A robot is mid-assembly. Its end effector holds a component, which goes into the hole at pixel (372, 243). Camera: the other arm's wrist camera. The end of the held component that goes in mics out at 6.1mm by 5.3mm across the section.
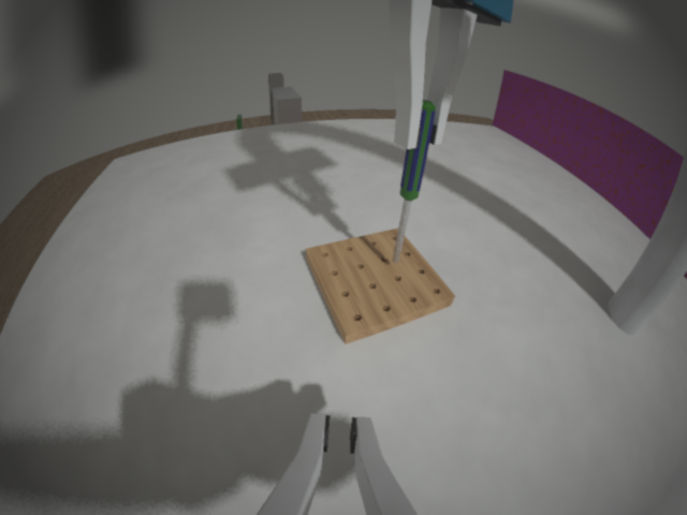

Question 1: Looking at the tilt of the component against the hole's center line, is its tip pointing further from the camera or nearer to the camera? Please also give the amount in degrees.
0°

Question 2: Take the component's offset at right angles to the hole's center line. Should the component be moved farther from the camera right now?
Yes

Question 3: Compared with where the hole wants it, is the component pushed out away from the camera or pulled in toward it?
Pulled in
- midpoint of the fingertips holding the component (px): (418, 142)
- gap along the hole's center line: 0.97 cm
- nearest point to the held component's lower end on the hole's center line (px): (373, 235)
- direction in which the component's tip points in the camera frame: [-0.05, 0.72, 0.69]
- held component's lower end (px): (395, 261)

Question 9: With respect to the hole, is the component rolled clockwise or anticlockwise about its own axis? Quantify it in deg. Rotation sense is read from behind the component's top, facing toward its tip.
Unclear from this view: probably between 3° anticlockwise and 68° anticlockwise. A closer look or another angle would help.
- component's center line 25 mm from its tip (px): (399, 239)
